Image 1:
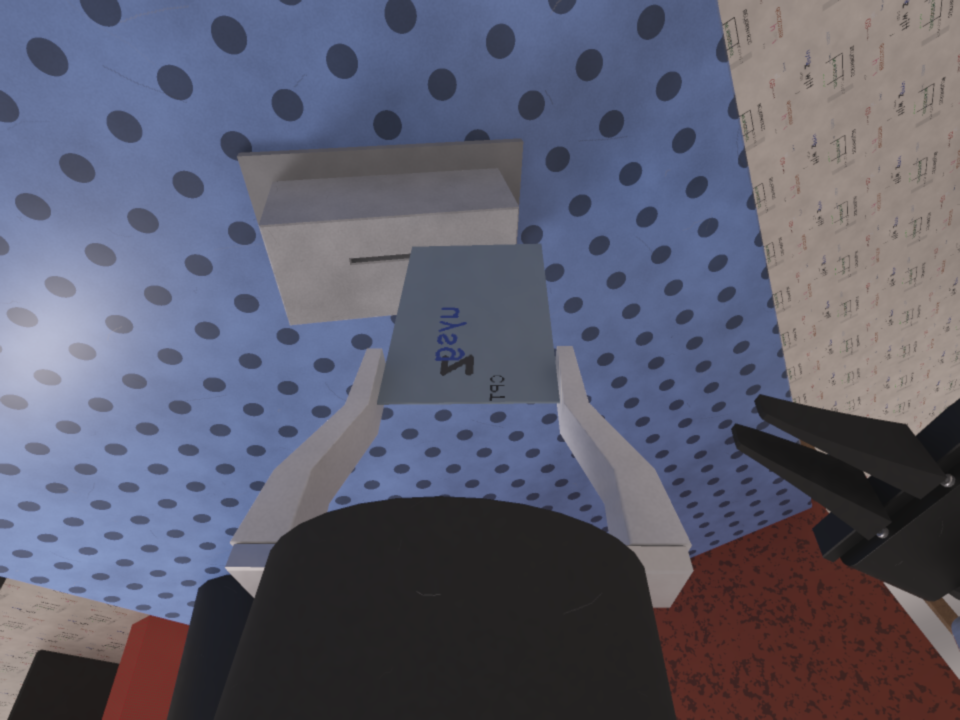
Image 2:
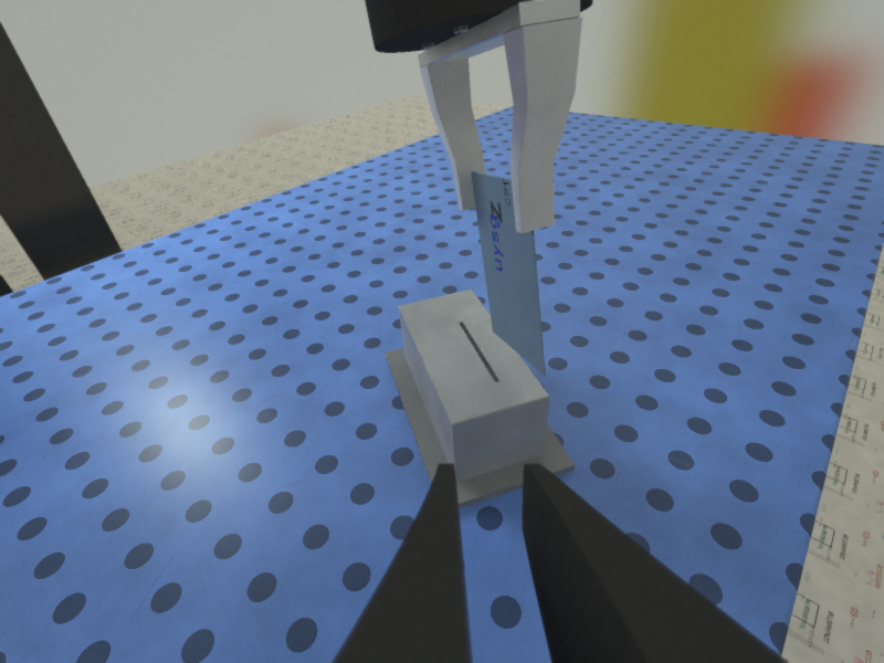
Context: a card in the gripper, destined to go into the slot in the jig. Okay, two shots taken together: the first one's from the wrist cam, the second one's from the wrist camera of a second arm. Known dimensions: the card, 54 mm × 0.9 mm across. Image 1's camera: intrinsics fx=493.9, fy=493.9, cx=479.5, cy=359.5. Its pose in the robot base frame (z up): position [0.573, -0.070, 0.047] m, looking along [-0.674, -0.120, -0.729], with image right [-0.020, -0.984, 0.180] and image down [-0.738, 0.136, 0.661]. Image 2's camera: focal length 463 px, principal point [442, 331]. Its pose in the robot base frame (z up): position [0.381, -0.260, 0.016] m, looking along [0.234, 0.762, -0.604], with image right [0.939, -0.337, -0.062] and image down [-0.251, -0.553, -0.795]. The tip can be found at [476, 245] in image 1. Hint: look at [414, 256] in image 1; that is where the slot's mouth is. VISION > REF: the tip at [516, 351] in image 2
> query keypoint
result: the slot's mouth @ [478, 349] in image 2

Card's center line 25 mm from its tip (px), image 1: [474, 281]
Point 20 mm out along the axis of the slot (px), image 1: [418, 280]
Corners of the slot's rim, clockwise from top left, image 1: [350, 259], [475, 248], [475, 253], [351, 263]
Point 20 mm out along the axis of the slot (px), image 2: [477, 320]
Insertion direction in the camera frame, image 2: [0.06, 0.79, 0.60]
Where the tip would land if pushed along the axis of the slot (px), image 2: [515, 372]
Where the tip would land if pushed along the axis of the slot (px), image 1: [470, 229]

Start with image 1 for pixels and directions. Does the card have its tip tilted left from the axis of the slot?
No

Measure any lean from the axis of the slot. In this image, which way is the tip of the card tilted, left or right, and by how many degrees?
Right, 12 degrees

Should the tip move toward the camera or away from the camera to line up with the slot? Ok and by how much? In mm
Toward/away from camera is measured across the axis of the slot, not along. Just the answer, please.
Away, 6.1 mm

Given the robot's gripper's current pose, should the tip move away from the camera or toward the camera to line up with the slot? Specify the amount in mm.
Away, 6.1 mm

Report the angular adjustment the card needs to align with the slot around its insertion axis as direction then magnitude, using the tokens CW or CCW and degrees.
CW 3
